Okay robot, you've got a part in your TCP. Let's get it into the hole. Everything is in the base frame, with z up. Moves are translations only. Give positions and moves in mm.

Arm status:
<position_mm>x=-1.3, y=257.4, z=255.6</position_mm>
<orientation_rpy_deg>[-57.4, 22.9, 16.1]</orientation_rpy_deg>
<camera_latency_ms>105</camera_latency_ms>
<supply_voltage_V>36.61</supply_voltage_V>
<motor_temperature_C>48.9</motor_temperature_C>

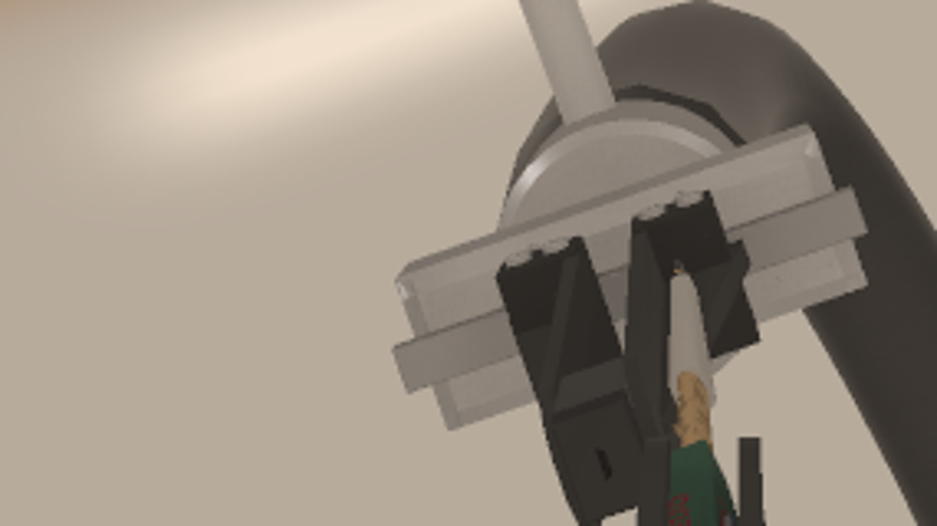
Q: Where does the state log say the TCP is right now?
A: x=-1.3, y=257.4, z=255.6
